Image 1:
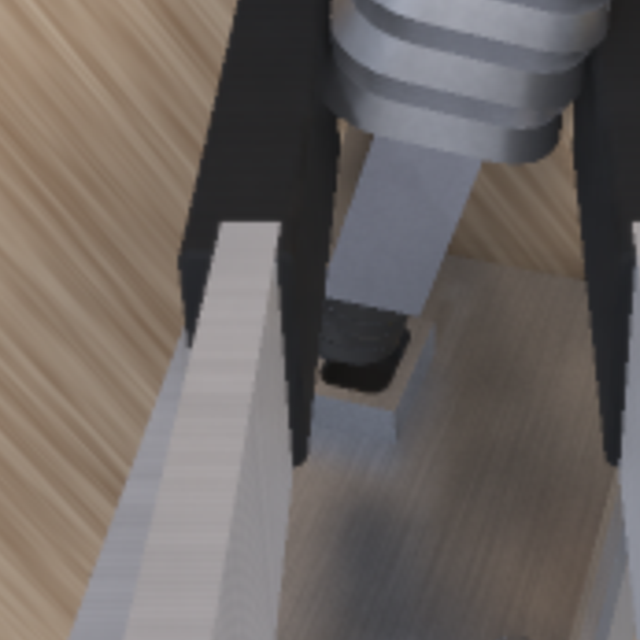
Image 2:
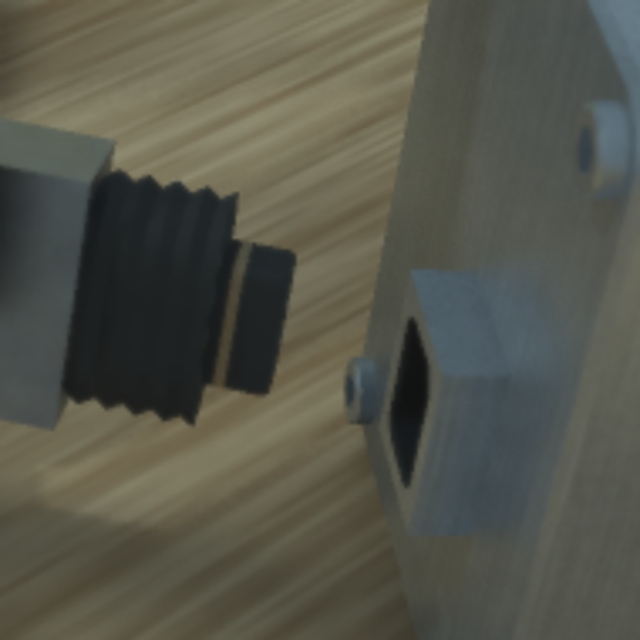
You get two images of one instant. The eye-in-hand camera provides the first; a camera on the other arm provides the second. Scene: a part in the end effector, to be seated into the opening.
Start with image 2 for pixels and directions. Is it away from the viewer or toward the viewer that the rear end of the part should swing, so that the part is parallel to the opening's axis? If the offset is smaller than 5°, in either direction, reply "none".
toward

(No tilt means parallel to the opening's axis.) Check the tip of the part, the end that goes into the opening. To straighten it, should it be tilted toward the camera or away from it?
Away from it

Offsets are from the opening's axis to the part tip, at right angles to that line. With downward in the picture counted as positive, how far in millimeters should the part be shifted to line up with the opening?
+6 mm

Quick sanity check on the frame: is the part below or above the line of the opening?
Above

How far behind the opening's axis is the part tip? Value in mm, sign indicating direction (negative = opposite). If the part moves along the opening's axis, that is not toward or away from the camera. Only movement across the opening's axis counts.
-5

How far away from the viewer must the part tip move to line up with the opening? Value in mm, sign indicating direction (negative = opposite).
5

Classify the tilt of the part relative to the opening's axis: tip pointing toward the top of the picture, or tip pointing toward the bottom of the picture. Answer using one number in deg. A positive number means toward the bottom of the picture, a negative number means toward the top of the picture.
11

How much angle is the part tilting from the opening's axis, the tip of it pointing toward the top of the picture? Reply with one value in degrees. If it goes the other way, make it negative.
-11

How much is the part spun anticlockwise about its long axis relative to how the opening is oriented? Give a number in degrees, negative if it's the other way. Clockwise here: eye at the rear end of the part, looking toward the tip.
16

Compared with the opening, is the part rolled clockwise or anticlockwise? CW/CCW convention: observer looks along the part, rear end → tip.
anticlockwise
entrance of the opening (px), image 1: [365, 354]
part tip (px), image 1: [341, 329]
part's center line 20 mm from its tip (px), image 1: [384, 211]
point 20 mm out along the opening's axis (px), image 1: [361, 229]
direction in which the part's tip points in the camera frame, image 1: [-0.28, 0.77, 0.57]
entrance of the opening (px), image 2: [409, 402]
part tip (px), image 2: [283, 324]
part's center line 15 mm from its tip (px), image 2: [91, 286]
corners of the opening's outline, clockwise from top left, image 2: [411, 312], [431, 379], [406, 492], [388, 424]
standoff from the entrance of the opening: 11 mm
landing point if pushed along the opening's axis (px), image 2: [425, 325]
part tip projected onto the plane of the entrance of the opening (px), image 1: [344, 398]

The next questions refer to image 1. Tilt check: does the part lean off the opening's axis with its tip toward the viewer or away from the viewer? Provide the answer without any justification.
away

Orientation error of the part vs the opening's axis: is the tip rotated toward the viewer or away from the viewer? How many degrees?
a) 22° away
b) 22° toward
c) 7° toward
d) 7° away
d
